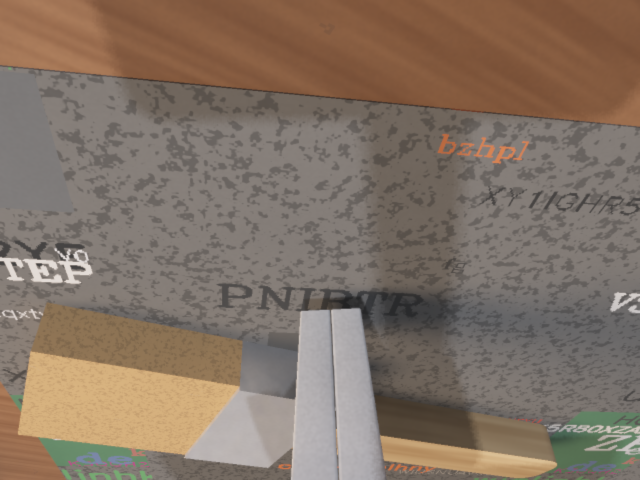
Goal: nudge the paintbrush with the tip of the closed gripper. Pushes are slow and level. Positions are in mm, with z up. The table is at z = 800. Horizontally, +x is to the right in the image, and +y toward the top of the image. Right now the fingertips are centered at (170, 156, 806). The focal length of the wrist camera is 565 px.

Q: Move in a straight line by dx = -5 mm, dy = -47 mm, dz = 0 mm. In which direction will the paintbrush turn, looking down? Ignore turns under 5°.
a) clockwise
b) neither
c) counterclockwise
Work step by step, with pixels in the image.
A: The push goes from (331, 328) to (312, 413).
In the image, it goes mostly down.
The center of mass is at (279, 413).
The push's line passes right of the center of mass.
Pushing down, right of the center of mass, turns it clockwise.
Answer: a
